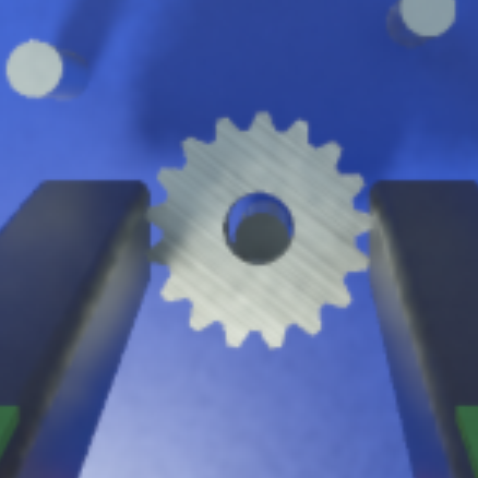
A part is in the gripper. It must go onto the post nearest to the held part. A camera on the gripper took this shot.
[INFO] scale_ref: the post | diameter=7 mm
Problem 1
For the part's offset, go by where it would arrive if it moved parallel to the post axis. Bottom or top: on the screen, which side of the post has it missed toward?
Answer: top
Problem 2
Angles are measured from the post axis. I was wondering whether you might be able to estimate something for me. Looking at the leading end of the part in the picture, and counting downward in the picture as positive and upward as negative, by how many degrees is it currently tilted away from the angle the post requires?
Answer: +3°
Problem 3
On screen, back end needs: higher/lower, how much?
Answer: Lower, 3°
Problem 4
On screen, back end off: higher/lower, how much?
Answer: Higher, 3°
